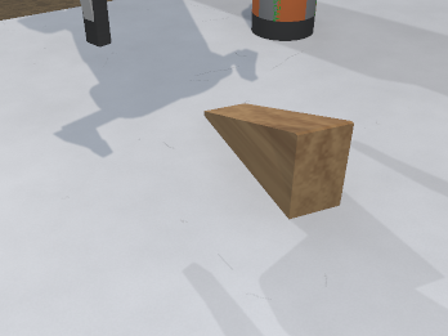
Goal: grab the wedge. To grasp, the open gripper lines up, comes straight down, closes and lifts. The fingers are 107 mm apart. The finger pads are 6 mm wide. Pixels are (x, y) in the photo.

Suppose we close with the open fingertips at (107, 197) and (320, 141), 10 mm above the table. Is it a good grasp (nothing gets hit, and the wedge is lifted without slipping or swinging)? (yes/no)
yes
